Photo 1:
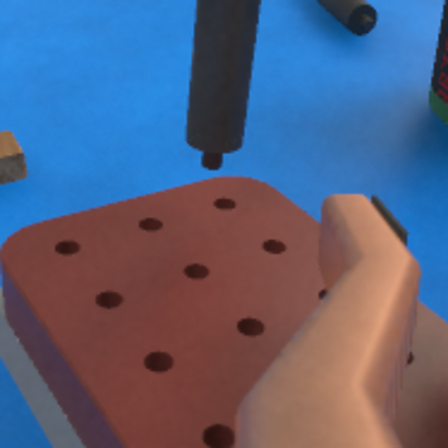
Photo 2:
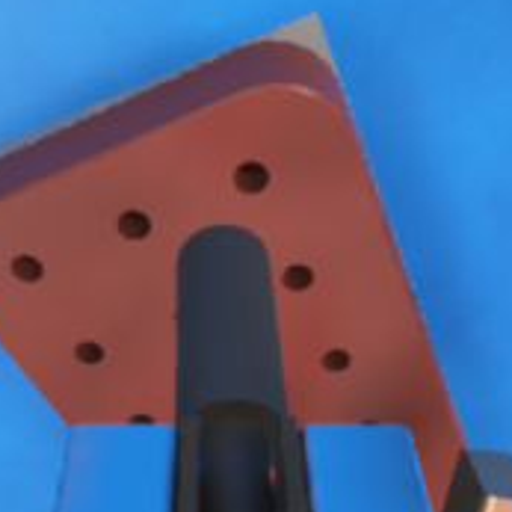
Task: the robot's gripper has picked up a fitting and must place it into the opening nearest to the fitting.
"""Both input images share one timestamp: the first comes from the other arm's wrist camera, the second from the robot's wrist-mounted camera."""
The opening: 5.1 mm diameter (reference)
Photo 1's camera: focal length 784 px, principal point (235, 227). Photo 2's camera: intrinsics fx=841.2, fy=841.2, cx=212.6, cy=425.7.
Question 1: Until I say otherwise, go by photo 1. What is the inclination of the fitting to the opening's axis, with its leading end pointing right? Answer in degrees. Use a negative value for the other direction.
-2
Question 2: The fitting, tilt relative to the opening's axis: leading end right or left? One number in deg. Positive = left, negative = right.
2
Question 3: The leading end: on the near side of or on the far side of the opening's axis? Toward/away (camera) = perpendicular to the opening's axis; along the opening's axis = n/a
near side
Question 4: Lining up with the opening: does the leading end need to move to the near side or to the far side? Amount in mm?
far side, 3.4 mm
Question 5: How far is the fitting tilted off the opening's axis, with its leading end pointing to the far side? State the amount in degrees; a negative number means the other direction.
-1
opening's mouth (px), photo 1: (224, 204)
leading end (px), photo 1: (211, 165)
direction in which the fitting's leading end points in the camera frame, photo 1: [-0.11, 0.84, 0.53]
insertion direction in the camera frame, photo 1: [-0.08, 0.84, 0.54]
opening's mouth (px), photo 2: (251, 178)
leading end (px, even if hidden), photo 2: (221, 239)
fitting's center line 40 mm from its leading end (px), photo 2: (234, 459)
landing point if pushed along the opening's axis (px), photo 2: (221, 195)
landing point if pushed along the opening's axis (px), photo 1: (208, 210)
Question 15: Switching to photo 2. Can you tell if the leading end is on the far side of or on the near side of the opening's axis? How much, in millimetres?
far side, 2.5 mm
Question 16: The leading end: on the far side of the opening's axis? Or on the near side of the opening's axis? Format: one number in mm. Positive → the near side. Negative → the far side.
-2.5
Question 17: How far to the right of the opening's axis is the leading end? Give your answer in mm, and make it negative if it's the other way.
-4.2
